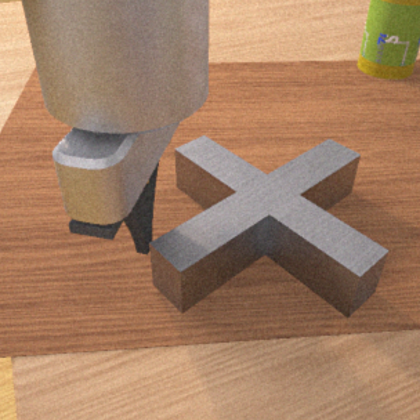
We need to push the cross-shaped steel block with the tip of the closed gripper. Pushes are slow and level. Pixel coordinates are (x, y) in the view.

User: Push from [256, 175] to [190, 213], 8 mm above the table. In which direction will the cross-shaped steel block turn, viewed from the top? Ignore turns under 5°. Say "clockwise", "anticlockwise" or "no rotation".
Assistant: anticlockwise
